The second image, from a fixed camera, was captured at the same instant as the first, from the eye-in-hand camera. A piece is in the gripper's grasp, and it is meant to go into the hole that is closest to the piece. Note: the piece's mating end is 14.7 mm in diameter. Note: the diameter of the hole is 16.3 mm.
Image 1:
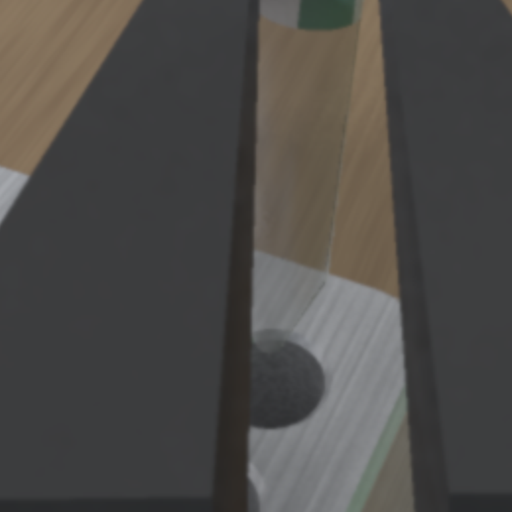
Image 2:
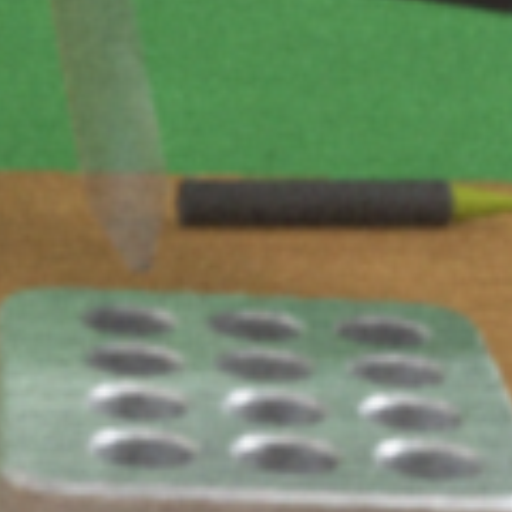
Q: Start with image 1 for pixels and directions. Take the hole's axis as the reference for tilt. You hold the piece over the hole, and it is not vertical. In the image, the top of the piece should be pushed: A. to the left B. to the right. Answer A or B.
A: A
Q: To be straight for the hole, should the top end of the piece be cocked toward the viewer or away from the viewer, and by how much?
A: Toward the viewer, 11°
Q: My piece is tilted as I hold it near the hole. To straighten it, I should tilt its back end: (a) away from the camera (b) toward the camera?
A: b
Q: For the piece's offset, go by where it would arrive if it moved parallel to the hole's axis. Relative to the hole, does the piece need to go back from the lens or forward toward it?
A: Back from the lens, 1.9 mm.
